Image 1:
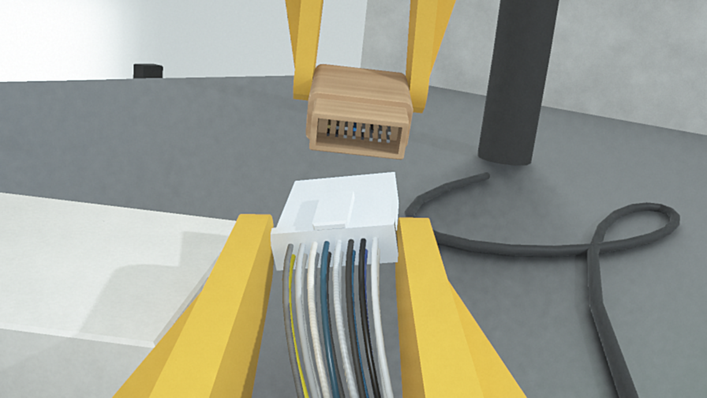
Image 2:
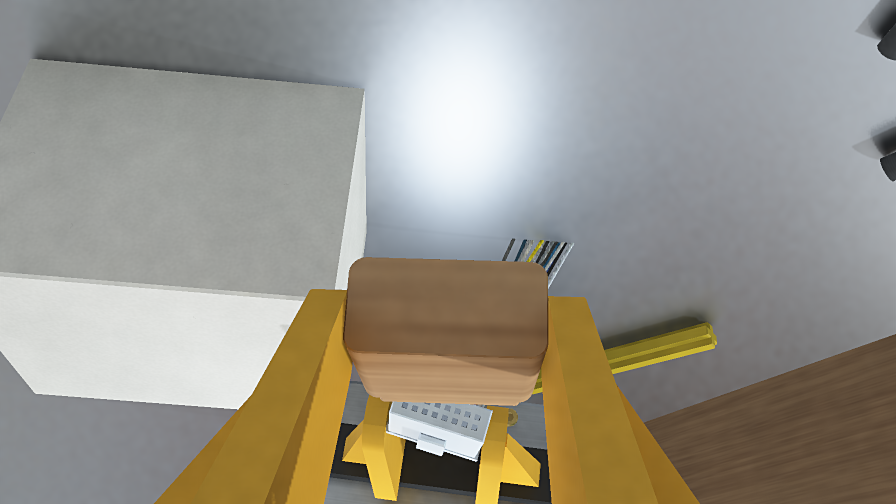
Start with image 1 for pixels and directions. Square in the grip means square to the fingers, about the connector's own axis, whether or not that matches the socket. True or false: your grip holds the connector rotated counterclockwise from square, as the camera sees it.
True

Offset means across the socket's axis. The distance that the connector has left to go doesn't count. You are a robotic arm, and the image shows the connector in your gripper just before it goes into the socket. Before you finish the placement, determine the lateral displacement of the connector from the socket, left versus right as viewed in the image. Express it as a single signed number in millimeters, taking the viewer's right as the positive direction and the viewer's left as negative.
-2.1 mm

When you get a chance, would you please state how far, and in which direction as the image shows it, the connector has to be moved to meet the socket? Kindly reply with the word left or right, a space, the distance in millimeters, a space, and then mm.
right 2.1 mm

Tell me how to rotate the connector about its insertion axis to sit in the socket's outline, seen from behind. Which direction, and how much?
Clockwise, 14.7 degrees

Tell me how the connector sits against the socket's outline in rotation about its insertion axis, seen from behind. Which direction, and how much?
Counterclockwise, 14.7 degrees

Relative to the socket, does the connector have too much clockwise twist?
No.

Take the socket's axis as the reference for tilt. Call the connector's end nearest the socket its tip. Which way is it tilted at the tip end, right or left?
right

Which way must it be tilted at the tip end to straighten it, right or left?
left

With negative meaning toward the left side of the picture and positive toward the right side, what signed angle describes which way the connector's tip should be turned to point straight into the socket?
-4.9°
